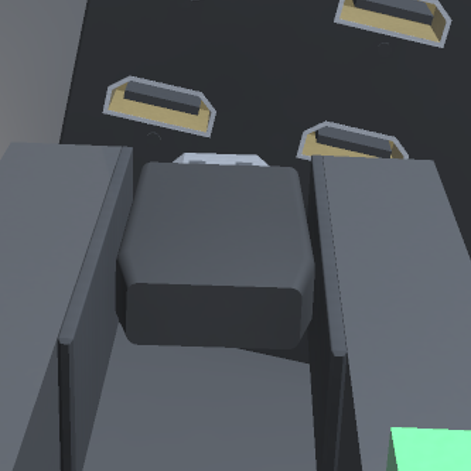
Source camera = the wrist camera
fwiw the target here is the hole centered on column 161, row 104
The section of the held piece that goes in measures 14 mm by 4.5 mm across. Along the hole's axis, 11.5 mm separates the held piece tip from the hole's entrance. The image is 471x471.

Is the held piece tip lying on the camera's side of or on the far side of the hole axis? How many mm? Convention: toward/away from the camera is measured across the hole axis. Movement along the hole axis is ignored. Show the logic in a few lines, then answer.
Tip at [220, 169], hole at [161, 104]
Gap along the axis ≈ 11.5 mm
Pushed straight in, it lands at [223, 137]
Its miss has a component of 21.6 px away from the camera
Scale that way ≈ 6.4 px/mm
Offset = 21.6 / 6.4 = 3.4 mm
=> far side, 3.4 mm
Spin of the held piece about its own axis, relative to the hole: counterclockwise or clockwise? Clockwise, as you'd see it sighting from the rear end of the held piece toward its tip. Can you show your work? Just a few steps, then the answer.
Across its tip, its midline runs from [169, 167] to [271, 170]
Matched to the hole, that would run from [170, 157] to [270, 180]
So it's rolled about 11° counterclockwise
=> counterclockwise
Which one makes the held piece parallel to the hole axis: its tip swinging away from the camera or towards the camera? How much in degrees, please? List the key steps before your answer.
If it were straight, the held piece would be seen about 24° from end-on
It's seen about 18° from end-on
Its rear end leans 24 - 18 = 6° towards the camera, so its tip points away from the camera
=> towards, 6°
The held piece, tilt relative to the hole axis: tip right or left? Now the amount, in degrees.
0°
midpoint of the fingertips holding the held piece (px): [220, 210]
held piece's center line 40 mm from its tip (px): [214, 298]
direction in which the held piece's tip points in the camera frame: [-0.01, -0.23, 0.97]
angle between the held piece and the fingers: 6°
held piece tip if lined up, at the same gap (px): [153, 133]
